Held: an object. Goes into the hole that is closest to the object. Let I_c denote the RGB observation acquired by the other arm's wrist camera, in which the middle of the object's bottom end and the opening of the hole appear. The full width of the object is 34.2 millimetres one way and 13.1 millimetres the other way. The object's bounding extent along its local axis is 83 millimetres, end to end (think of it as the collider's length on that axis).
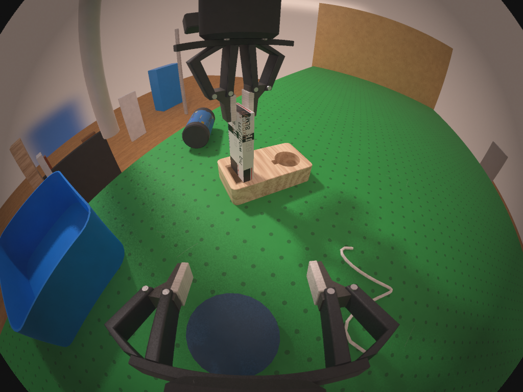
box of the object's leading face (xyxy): [231, 163, 253, 182]
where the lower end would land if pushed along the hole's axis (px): [241, 172]
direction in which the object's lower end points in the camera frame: [-0.04, 0.69, 0.72]
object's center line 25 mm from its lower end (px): [241, 156]
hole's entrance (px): [237, 172]
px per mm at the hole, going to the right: 0.8
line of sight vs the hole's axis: 50 degrees
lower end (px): [241, 172]

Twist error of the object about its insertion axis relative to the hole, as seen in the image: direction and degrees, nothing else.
counterclockwise 5°

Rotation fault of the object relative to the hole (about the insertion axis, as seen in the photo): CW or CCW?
CCW
